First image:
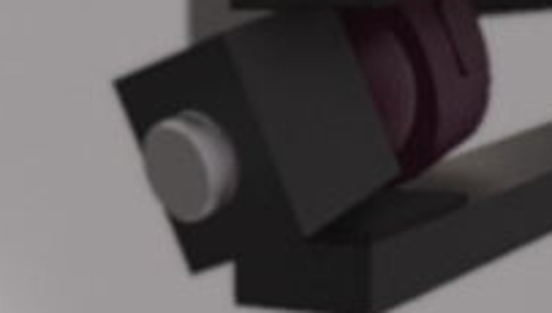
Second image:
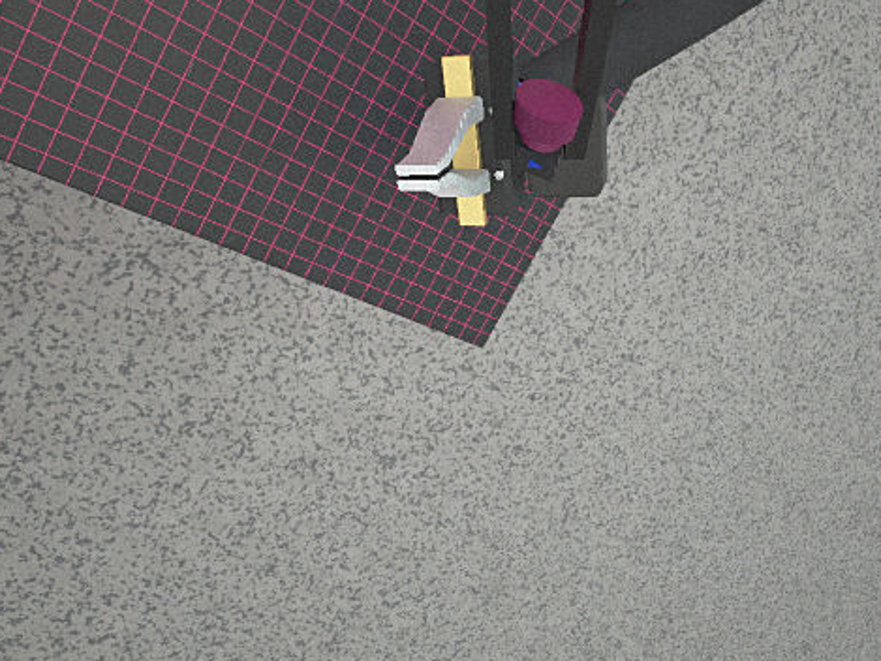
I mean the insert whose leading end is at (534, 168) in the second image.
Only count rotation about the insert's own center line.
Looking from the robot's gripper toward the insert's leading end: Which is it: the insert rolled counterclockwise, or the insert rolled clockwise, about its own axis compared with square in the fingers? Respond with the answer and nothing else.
clockwise

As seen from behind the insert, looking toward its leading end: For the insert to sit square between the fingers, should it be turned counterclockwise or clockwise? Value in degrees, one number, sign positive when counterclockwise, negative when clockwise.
21

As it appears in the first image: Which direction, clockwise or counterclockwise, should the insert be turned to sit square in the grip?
clockwise

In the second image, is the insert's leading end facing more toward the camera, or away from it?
away

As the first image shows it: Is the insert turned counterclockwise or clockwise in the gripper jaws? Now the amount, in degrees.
21° counterclockwise
